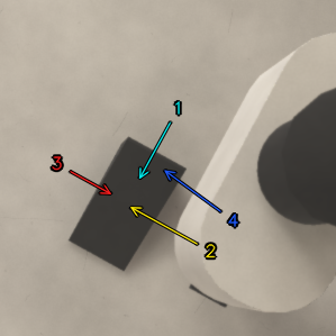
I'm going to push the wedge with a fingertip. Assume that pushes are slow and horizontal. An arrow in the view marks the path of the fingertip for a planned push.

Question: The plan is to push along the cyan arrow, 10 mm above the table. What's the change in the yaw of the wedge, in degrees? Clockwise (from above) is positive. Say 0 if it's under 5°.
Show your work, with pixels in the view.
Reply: The push goes from [170, 122] to [140, 177].
In the view, it goes mostly down.
The center of mass is at [132, 192].
The push's line passes through the center of mass.
Pushing down, through the center of mass, slides it with almost no turn.
Answer: 0
